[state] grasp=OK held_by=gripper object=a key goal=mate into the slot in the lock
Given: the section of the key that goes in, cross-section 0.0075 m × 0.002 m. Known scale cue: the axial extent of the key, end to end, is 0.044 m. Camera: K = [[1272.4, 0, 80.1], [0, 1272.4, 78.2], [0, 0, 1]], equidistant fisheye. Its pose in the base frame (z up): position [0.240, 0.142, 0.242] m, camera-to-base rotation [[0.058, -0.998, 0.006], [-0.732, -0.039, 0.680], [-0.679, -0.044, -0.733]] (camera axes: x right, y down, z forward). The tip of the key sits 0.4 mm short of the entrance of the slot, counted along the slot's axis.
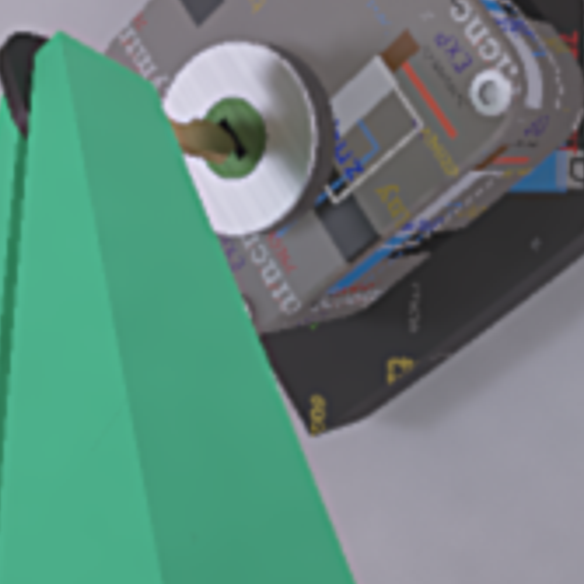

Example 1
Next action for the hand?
Tilt the key's rear end 11° toward the bottom of the picture and 8° toward the viewer, pivoting on its tip. Move the key 1.1 mm toward the top of the picture. Then push it straight in.

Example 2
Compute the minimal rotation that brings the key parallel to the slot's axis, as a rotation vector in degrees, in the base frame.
[9, -10, 0]

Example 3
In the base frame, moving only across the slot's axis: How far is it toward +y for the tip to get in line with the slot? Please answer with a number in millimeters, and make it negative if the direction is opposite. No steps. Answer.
-0.1

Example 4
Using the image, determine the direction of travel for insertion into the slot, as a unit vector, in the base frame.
[0.00, 0.00, -1.00]

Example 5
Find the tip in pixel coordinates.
(229, 145)

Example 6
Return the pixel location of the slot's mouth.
(231, 138)

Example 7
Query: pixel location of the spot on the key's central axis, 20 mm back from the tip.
(137, 120)

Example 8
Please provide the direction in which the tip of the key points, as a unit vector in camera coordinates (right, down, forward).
[0.76, 0.22, 0.61]

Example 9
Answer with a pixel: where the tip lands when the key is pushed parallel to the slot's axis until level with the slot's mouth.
(231, 145)
